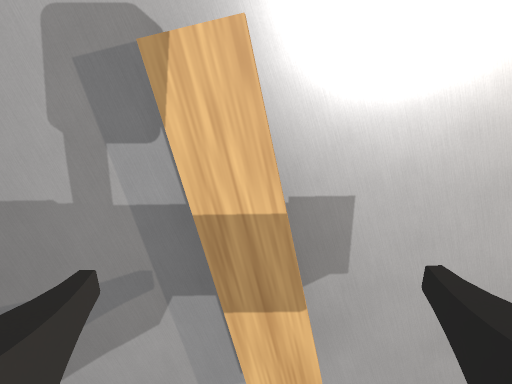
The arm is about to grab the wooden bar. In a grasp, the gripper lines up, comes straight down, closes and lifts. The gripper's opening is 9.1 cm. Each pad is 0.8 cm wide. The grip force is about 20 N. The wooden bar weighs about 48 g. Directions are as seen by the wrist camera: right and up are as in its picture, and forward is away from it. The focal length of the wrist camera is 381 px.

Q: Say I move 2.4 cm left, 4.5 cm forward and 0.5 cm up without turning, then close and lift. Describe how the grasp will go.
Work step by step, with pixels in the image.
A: Open fingertips: [85, 241] and [313, 238]
Their height above the table: 1.0 cm
Way in: clear.
The fingers overlap it by 0.5 cm from their tips.
Width at the pads: 3.5 cm
Once gripped, the pads press on it about 5° from head-on.
Weight: about 48 g
Center of mass: [248, 235], 0.0 cm horizontally from the middle of where it's gripped
The pads can hold that.
Answer: It's held firmly, and lifts cleanly.

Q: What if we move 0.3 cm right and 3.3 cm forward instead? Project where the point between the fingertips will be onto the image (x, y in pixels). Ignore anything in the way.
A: [268, 257]

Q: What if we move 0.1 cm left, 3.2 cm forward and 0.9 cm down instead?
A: [255, 281]
